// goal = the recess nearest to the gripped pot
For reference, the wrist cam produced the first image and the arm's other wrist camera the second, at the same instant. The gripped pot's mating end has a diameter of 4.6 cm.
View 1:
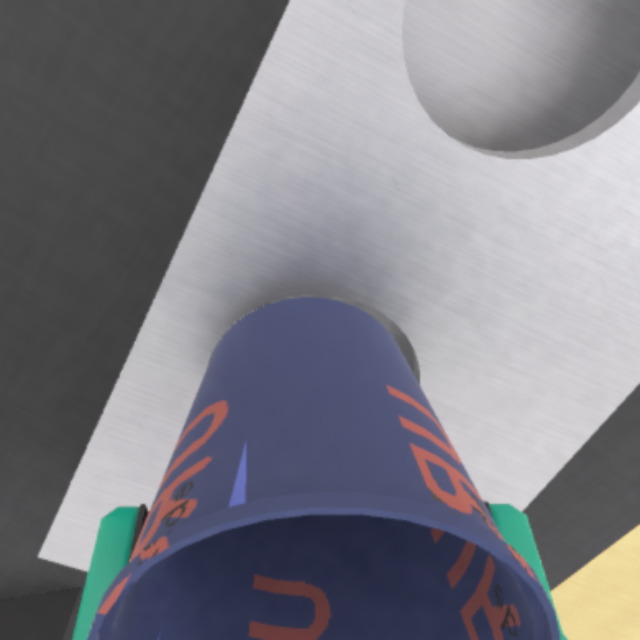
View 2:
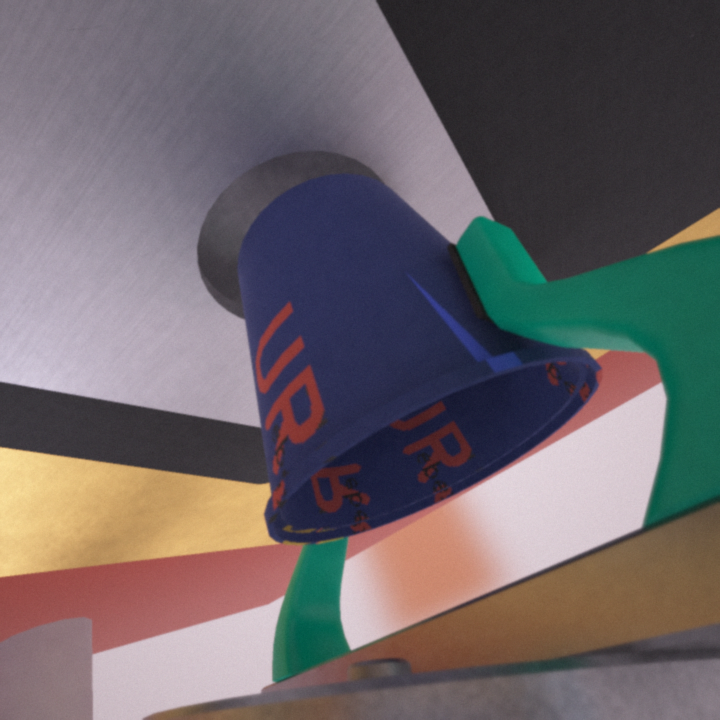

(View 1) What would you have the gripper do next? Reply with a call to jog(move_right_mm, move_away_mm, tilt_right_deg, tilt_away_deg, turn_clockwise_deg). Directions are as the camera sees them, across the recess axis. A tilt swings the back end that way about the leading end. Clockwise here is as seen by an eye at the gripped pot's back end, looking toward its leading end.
jog(1.4, 4.9, 0, 0, 0)
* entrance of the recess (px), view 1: (313, 387)
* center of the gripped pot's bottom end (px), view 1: (306, 383)
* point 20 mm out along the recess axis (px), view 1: (317, 451)
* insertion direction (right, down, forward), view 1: [-0.02, -0.39, 0.92]
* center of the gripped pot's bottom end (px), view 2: (329, 262)
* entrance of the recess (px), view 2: (305, 254)
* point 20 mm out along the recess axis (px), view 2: (331, 308)
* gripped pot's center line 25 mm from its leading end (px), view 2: (367, 333)
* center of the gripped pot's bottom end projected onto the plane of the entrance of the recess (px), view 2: (324, 251)
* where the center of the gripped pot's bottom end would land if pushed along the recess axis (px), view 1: (306, 371)
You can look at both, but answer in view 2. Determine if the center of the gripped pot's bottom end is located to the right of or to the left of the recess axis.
right
